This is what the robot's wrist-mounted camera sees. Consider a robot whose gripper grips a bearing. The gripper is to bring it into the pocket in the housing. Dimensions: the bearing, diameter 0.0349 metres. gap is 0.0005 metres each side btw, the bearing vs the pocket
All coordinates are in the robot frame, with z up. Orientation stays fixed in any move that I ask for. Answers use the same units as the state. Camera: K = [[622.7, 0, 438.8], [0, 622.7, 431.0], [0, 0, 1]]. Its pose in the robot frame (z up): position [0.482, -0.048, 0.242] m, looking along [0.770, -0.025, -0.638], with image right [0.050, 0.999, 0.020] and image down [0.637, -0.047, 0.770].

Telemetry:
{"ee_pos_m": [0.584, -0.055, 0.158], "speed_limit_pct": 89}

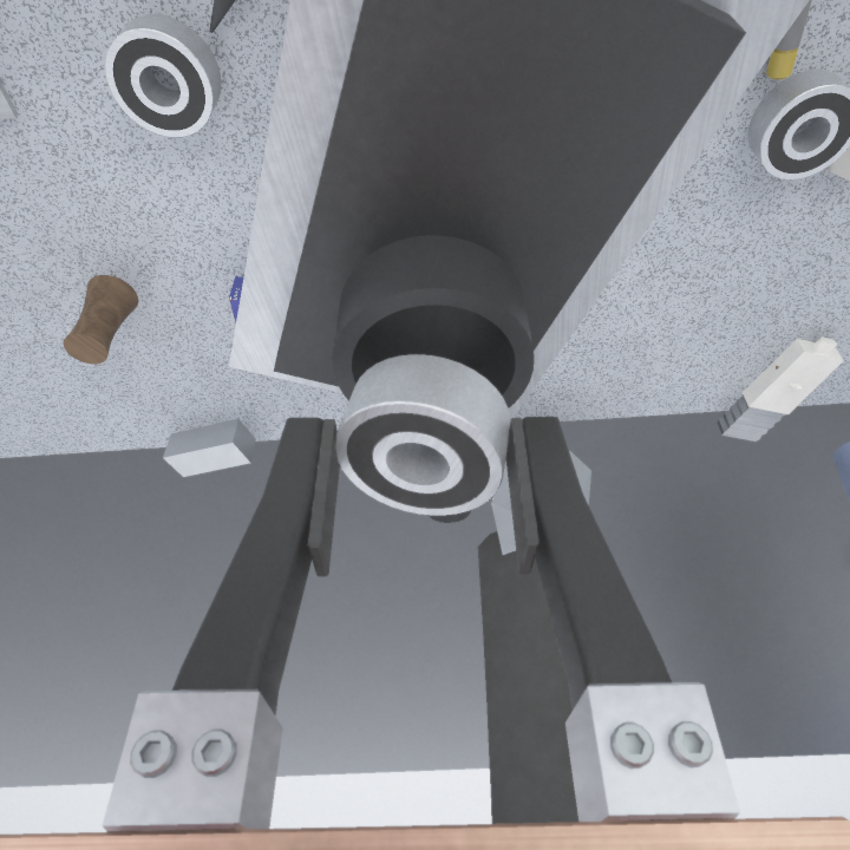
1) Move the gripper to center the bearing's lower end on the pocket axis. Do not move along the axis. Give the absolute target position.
[0.578, -0.054, 0.158]
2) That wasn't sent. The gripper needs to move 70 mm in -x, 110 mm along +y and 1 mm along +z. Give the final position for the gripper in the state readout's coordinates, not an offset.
[0.514, 0.055, 0.159]
